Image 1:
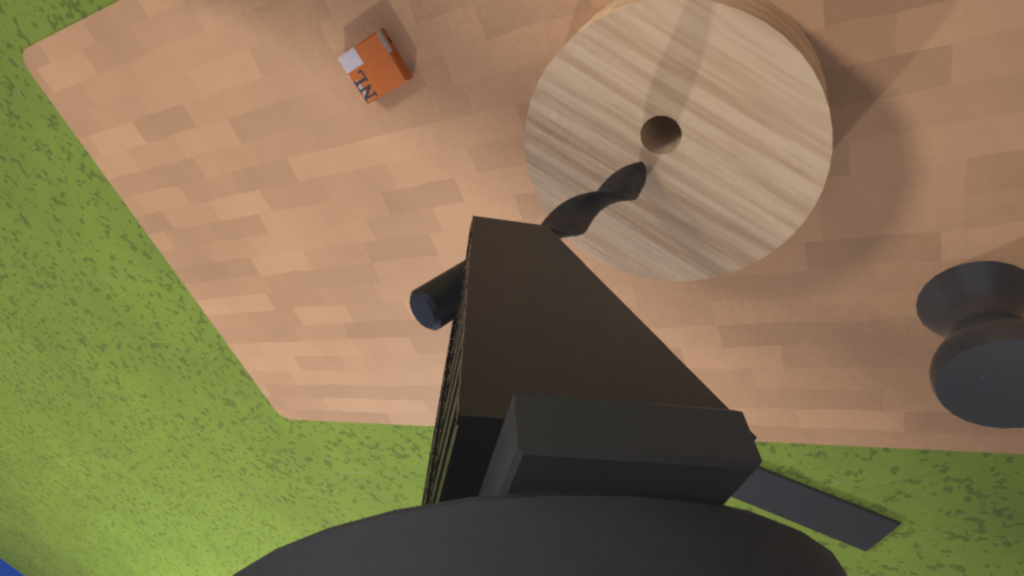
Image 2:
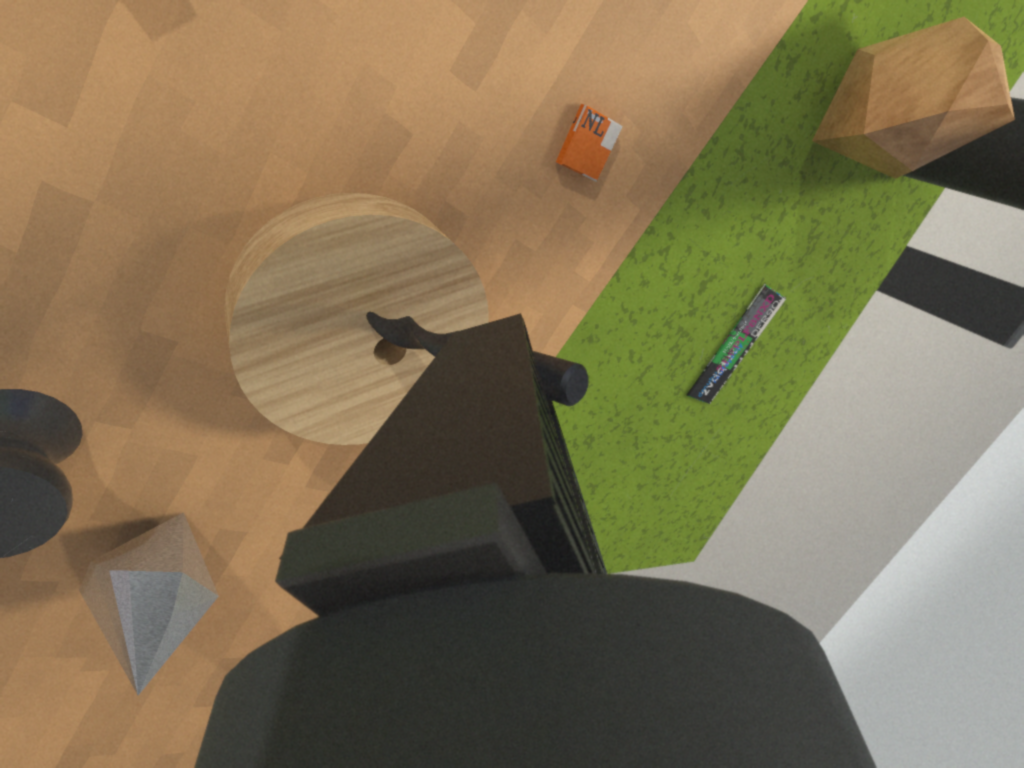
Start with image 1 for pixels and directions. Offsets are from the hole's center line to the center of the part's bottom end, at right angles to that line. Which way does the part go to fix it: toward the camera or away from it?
Toward the camera, 12 mm.
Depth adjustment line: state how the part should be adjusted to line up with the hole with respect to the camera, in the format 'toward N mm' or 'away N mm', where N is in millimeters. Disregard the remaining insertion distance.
toward 12 mm
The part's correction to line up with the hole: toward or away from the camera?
Toward
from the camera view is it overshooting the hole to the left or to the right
to the left
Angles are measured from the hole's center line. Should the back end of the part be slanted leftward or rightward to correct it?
It should be slanted rightward.
